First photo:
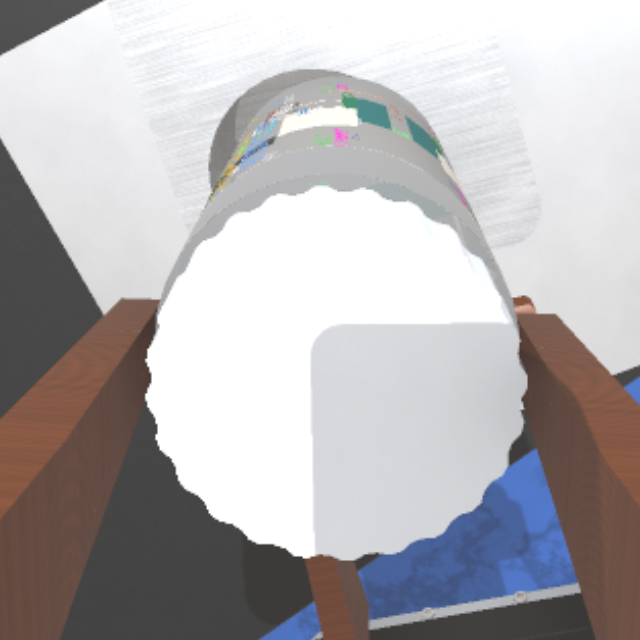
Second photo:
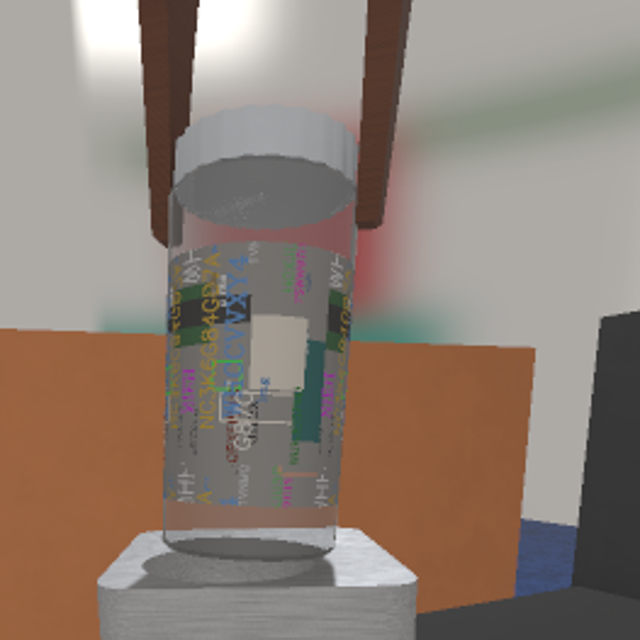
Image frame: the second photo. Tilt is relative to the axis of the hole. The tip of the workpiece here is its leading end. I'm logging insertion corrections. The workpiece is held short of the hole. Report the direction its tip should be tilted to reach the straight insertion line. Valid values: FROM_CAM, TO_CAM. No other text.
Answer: FROM_CAM
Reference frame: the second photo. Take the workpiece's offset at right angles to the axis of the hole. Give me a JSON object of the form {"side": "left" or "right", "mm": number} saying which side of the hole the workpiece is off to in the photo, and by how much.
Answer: {"side": "right", "mm": 6.9}
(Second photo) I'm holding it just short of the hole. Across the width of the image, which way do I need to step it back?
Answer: To the left.
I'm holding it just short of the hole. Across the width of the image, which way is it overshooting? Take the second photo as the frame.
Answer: To the right.
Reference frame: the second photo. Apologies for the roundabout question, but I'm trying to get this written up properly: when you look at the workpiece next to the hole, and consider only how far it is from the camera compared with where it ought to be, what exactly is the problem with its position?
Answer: It's too close to the camera
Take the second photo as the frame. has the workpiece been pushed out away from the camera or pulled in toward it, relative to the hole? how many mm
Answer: pulled in toward the camera, 2.3 mm
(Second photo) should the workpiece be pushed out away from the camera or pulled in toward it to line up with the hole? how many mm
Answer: pushed out away from the camera, 2.3 mm
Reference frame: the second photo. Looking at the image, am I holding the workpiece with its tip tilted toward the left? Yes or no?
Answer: Yes
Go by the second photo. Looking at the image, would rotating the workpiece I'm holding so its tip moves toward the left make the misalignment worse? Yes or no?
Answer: Yes
